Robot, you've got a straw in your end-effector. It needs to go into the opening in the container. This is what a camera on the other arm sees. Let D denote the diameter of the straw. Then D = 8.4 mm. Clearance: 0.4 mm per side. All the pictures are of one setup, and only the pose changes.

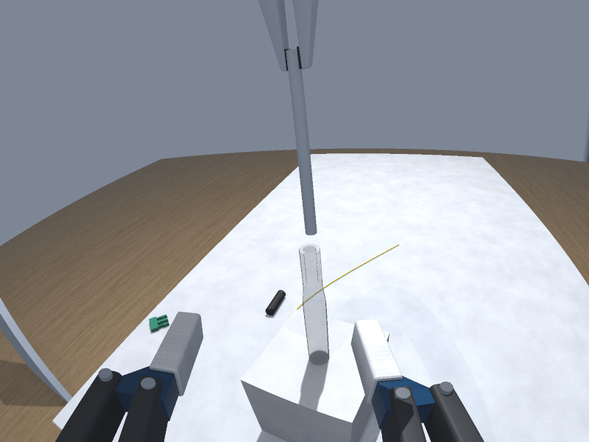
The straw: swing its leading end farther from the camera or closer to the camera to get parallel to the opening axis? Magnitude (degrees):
0.0 degrees
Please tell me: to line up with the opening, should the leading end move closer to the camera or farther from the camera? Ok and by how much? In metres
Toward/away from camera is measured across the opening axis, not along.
closer, 0.0031 m
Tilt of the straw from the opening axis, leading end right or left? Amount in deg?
0.0 degrees

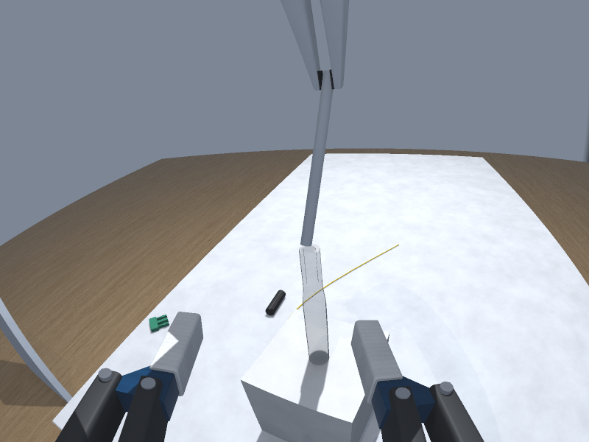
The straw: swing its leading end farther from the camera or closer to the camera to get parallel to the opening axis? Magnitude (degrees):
farther, 13.5 degrees
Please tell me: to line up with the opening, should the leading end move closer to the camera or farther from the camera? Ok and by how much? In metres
closer, 0.0012 m
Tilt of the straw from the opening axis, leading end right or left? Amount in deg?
left, 13.4 degrees

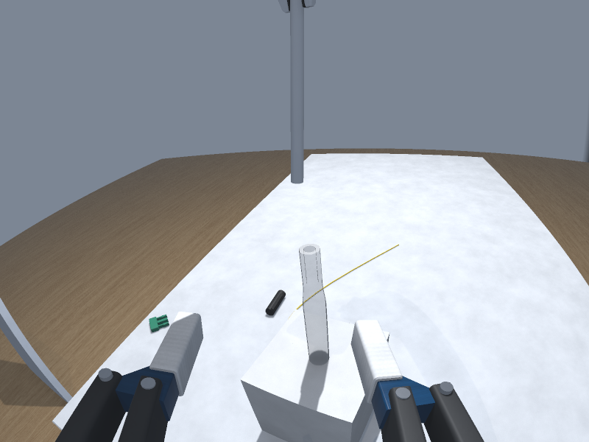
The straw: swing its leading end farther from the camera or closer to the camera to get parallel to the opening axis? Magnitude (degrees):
closer, 0.7 degrees
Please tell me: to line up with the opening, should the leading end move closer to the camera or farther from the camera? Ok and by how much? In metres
closer, 0.0025 m
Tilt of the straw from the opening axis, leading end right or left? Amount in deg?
left, 5.9 degrees

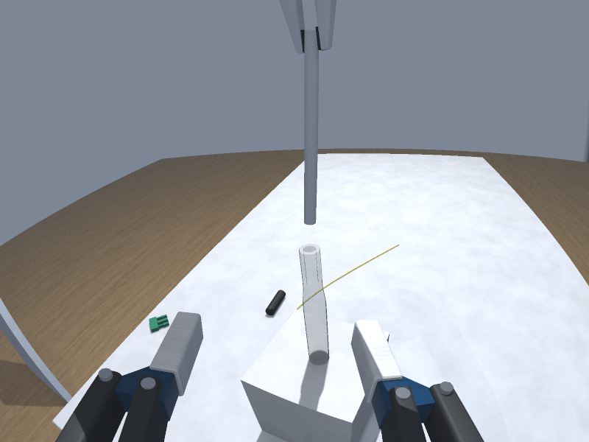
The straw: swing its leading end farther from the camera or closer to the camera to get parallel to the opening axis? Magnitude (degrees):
closer, 3.6 degrees
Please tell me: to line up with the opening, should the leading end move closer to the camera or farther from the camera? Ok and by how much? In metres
farther, 0.0006 m
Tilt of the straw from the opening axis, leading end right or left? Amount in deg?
left, 5.6 degrees

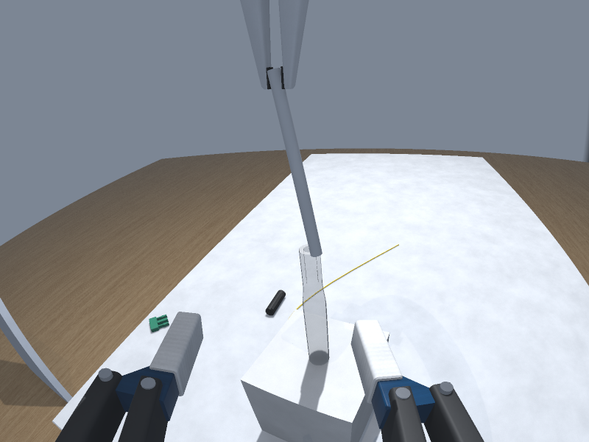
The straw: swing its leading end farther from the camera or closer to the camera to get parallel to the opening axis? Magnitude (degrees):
farther, 5.6 degrees
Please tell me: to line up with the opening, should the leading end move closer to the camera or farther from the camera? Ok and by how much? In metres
farther, 0.0108 m
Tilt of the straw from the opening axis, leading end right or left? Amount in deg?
right, 6.9 degrees
